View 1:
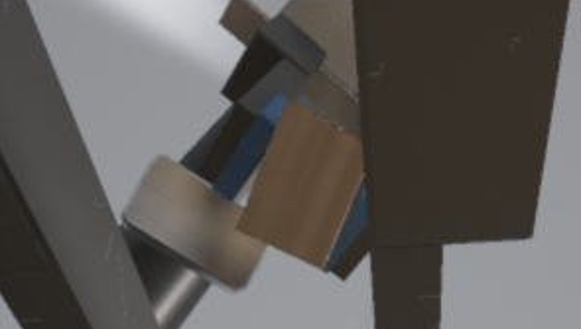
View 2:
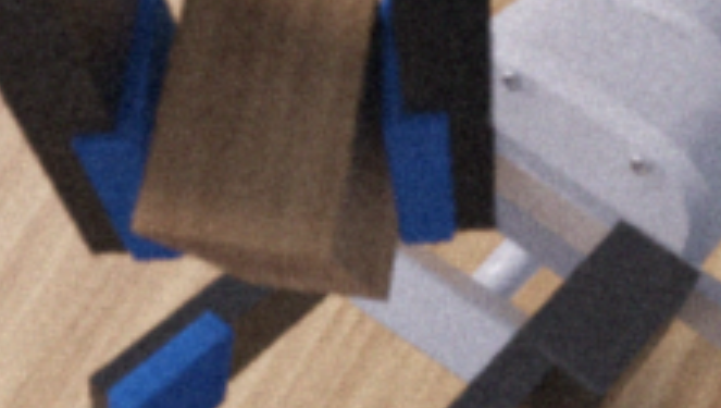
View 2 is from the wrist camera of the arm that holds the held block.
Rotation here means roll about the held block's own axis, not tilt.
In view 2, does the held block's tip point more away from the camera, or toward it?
Away

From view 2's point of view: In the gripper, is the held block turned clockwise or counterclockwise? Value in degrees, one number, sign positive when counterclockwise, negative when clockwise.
-12
